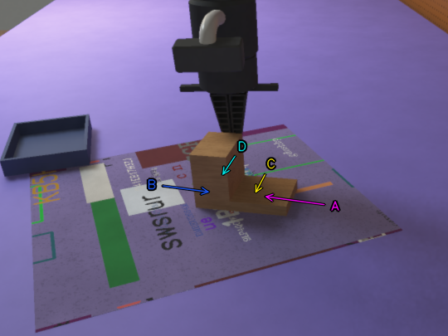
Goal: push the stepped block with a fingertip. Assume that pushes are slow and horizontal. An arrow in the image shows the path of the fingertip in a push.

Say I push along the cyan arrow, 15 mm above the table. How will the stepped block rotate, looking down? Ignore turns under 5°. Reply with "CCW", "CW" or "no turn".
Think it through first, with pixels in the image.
The push goes from [235, 156] to [223, 174].
In the image, it goes mostly down.
The center of mass is at [229, 175]. Projected to the push's height, it's at [230, 183].
The push's line passes left of the center of mass.
Pushing down, left of the center of mass, turns it counterclockwise.
Answer: CCW
